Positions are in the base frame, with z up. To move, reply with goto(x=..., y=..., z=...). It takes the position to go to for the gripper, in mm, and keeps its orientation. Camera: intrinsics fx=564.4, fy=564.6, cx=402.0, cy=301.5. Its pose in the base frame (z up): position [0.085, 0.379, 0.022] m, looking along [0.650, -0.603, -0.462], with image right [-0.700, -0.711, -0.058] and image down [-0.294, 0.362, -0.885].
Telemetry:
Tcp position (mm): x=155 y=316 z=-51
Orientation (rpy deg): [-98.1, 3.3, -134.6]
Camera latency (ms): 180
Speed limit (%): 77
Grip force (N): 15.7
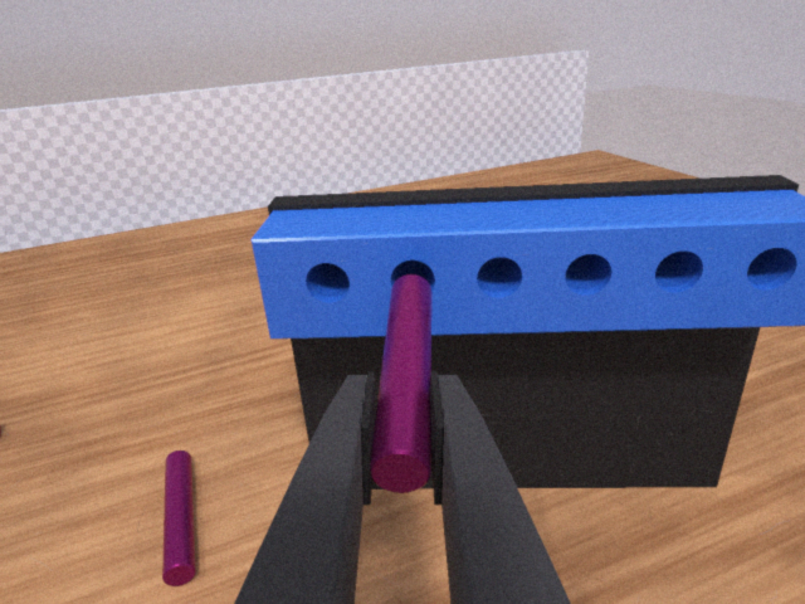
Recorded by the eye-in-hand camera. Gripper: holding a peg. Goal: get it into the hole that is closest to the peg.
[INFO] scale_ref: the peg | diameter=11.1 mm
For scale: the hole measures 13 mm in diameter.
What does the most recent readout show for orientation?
[-98.1, 3.3, -134.6]
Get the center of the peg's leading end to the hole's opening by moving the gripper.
goto(x=162, y=309, z=-53)
